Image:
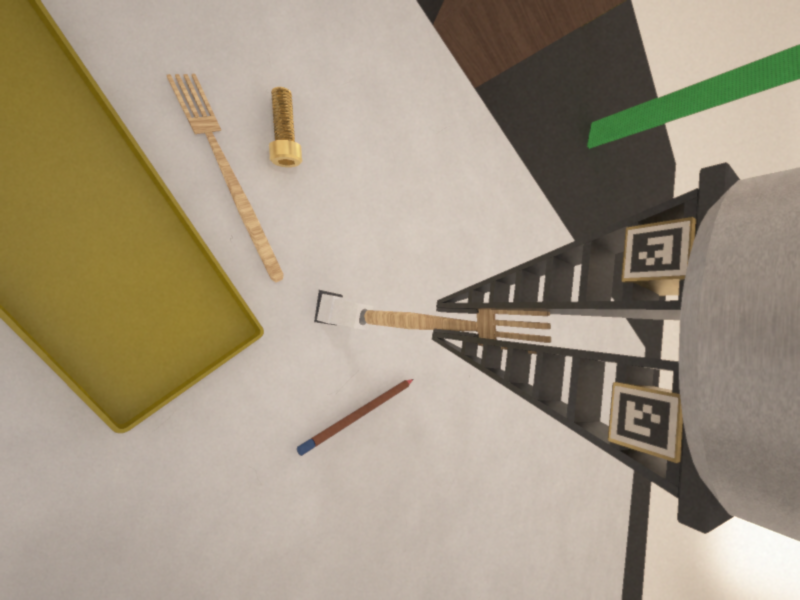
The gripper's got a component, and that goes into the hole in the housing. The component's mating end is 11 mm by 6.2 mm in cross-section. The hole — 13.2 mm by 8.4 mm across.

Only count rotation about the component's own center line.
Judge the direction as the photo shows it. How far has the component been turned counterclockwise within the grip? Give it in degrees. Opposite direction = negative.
15

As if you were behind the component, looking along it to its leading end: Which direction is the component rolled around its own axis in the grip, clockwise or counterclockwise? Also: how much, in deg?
counterclockwise, 15 degrees
